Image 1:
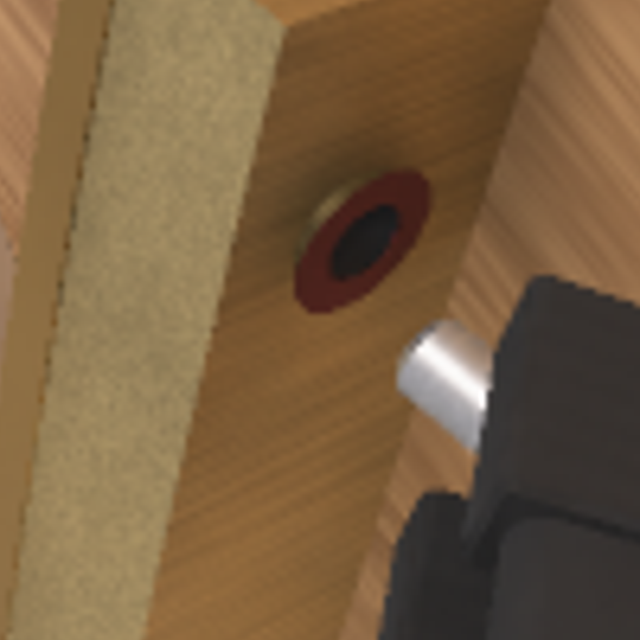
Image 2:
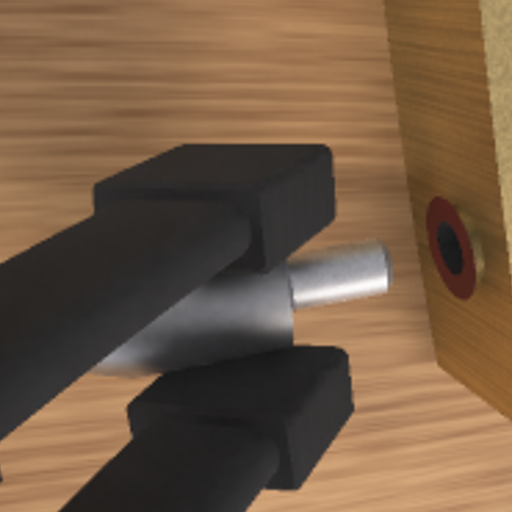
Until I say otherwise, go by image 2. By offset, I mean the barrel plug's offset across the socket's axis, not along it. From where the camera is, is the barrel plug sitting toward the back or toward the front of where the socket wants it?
front
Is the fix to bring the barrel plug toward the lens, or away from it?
Away from the lens, 2.4 mm.
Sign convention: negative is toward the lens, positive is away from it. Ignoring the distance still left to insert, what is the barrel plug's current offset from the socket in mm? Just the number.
-2.4
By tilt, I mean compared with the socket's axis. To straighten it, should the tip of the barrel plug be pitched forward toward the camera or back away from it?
The tip should be pitched back away from the camera.
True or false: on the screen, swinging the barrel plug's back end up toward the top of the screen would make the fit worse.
True
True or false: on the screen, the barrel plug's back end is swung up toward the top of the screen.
True
